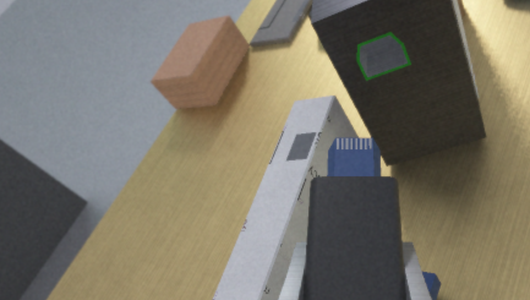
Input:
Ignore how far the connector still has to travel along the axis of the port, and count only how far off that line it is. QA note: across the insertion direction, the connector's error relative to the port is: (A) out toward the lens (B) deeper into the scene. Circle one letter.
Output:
A
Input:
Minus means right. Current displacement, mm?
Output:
8.1 mm
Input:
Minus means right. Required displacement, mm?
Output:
-8.1 mm
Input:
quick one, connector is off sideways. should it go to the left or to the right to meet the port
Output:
to the right
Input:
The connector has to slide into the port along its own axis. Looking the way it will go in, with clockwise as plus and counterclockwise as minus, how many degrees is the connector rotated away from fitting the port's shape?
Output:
+23°
